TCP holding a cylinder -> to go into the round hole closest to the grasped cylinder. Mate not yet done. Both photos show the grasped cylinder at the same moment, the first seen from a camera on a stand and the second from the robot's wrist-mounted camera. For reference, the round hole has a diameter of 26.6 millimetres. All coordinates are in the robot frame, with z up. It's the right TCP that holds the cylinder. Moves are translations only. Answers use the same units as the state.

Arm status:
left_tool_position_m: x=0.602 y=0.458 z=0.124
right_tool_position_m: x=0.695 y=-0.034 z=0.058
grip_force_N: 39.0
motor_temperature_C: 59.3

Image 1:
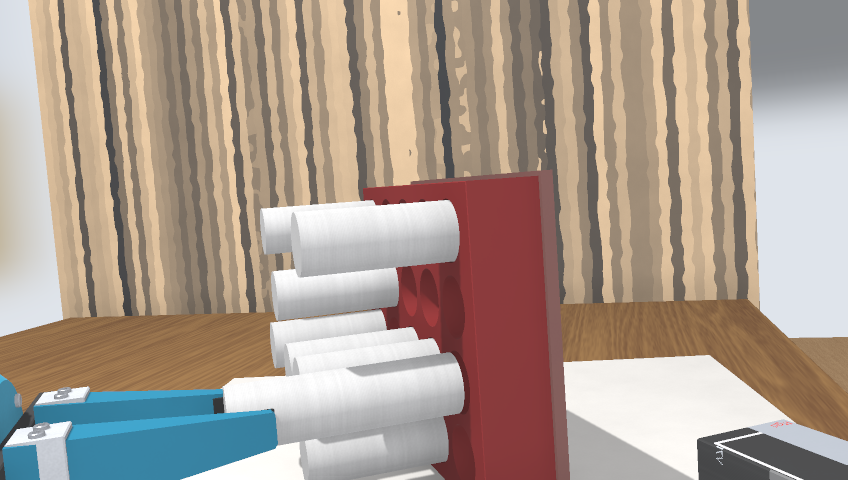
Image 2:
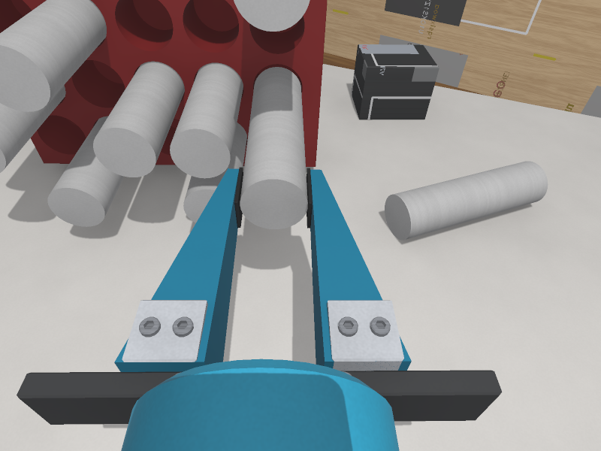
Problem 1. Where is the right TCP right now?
x=0.695 y=-0.034 z=0.058
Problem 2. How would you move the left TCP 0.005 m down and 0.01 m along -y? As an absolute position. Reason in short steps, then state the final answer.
Now at x=0.602 y=0.458 z=0.124
Move by x=0.000 y=-0.010 z=-0.005
x: 0.602 + 0.000 = 0.602
y: 0.458 - 0.010 = 0.448
z: 0.124 - 0.005 = 0.119
Final answer: x=0.602 y=0.448 z=0.119
